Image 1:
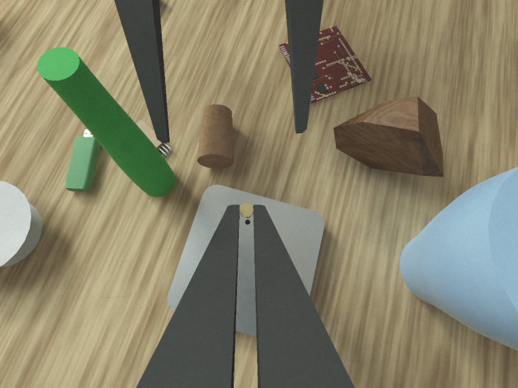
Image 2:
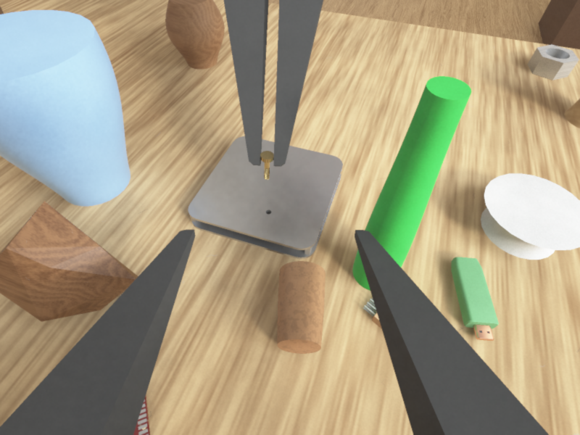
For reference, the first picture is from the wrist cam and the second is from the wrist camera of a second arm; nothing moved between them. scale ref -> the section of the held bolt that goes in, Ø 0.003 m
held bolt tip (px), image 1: [248, 215]
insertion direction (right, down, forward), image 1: [-0.04, 0.29, 0.95]
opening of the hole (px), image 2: [268, 212]
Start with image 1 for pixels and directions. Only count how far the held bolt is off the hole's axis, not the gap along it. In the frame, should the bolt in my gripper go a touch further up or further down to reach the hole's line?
up
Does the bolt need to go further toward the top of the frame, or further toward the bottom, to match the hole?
Further toward the top
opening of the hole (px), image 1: [247, 222]
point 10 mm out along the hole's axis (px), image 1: [247, 218]
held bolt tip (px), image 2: [266, 178]
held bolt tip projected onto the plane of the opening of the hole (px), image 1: [247, 225]
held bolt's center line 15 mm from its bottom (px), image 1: [246, 210]
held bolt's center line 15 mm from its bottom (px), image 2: [267, 156]
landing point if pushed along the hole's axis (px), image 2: [268, 209]
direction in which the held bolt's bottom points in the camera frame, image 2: [-0.07, 0.65, 0.75]
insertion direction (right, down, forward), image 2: [-0.01, 0.62, 0.78]
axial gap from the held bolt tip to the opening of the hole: 26.9 mm
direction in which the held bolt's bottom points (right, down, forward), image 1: [0.02, 0.25, 0.97]
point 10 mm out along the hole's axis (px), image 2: [267, 201]
